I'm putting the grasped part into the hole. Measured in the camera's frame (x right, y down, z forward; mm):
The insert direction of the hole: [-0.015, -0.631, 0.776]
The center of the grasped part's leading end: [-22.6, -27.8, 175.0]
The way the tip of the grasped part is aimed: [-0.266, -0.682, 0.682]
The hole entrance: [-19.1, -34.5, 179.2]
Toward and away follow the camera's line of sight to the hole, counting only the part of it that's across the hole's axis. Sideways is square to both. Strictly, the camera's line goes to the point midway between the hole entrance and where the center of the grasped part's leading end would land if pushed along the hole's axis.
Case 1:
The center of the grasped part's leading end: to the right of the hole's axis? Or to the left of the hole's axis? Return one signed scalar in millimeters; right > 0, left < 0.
-3.1

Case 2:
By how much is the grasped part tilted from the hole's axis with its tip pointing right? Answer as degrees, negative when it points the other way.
-15

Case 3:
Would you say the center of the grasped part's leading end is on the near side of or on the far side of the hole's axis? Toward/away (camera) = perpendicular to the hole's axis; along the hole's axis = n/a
Far side

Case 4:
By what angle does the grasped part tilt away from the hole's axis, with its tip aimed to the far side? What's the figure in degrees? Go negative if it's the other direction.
-3
